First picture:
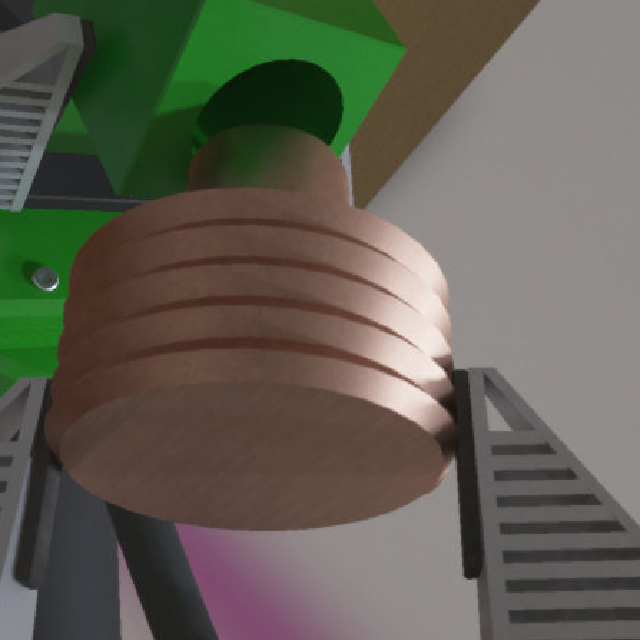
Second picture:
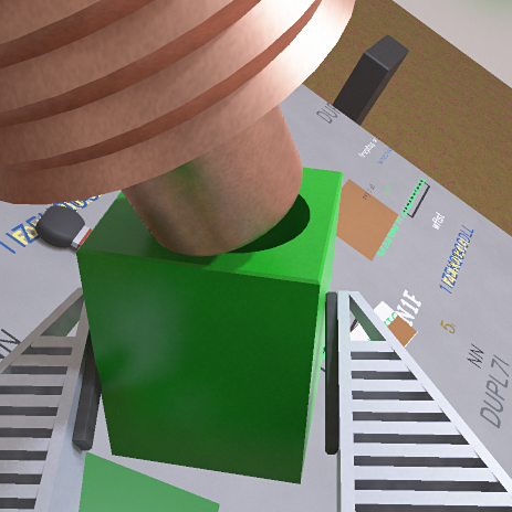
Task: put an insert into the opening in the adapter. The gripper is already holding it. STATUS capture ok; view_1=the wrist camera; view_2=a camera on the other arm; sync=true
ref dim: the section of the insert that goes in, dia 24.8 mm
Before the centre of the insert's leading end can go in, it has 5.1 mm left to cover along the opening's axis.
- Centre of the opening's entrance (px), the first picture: (269, 129)
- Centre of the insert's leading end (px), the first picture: (269, 178)
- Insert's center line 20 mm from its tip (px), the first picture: (265, 285)
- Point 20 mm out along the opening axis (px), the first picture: (323, 221)
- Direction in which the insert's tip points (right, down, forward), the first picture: [-0.02, -0.89, 0.45]
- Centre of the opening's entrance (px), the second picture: (232, 210)
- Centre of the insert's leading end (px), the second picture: (227, 197)
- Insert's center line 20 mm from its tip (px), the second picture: (165, 84)
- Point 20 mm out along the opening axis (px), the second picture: (232, 86)
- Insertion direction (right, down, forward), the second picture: [-0.06, 0.78, 0.63]
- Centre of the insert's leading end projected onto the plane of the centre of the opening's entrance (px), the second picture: (227, 226)
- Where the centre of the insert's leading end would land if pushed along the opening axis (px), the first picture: (257, 156)

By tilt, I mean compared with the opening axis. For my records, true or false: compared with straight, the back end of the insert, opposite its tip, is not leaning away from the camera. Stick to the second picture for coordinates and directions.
True

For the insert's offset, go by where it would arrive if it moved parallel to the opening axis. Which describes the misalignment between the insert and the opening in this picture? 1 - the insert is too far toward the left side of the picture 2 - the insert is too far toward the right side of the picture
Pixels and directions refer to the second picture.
1

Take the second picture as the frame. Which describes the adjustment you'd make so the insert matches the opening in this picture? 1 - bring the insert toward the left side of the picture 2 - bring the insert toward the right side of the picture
2

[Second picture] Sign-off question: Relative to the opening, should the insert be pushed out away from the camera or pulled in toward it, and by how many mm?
Out away from the camera, 5.2 mm

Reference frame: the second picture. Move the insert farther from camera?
Yes

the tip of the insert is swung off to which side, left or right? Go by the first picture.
right
